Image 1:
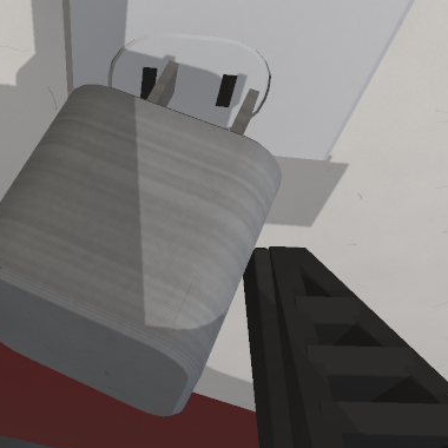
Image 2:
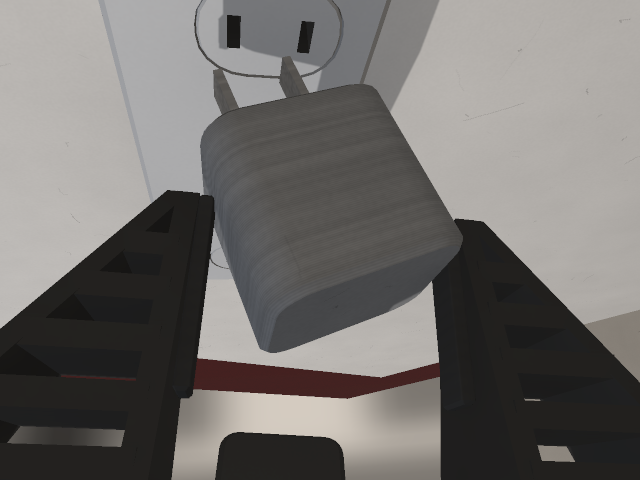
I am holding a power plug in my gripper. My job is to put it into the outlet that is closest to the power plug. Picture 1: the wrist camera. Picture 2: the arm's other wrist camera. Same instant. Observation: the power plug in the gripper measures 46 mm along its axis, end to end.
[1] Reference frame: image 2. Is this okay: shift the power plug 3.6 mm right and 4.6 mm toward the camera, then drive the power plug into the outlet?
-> Not yet. Swing the power plug's tail end 19 degrees left, pivoting on its tip. Then make that move, and push it straight in.
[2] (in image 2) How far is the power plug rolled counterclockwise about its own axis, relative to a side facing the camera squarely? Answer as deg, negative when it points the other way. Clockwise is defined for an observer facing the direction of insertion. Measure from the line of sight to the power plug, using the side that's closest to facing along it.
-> -21
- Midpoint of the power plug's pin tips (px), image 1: (211, 89)
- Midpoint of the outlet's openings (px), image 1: (187, 87)
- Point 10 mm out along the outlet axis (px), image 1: (184, 135)
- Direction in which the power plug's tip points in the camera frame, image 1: [0.43, -0.81, 0.39]
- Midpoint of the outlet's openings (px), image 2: (270, 35)
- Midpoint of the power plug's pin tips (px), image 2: (251, 74)
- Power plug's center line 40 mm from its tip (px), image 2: (341, 265)
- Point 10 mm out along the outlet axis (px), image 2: (271, 77)
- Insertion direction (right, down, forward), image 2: [-0.07, -0.90, 0.44]
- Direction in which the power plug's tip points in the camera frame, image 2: [-0.39, -0.84, 0.37]
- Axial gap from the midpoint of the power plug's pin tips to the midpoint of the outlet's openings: 4.8 mm
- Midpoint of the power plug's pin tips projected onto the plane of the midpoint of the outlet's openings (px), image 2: (250, 55)
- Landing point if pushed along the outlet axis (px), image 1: (212, 66)
